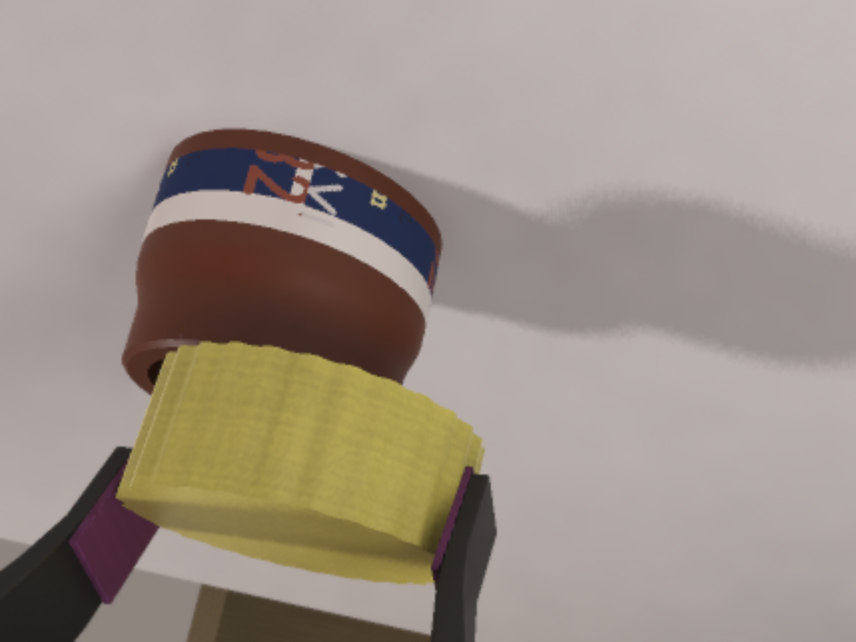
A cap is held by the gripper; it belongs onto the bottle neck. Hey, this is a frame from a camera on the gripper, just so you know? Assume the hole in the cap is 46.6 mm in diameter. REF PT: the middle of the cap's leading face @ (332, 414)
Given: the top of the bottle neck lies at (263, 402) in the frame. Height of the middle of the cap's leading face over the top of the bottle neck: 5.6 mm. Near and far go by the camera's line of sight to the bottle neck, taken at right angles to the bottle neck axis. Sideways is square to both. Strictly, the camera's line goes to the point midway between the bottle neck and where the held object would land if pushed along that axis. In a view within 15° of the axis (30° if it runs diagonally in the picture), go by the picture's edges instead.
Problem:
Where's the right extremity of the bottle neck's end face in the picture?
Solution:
(386, 432)

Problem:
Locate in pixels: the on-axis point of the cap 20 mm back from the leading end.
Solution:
(299, 525)

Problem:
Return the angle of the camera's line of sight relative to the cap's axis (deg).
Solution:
72°

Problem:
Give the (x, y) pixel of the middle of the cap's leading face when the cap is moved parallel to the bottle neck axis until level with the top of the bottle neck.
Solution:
(339, 385)

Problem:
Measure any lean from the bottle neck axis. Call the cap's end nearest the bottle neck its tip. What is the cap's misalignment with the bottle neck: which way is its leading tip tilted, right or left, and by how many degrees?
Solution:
Right, 3 degrees

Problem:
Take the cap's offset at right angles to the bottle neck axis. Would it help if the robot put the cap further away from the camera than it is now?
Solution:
Yes

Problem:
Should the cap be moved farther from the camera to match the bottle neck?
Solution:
Yes
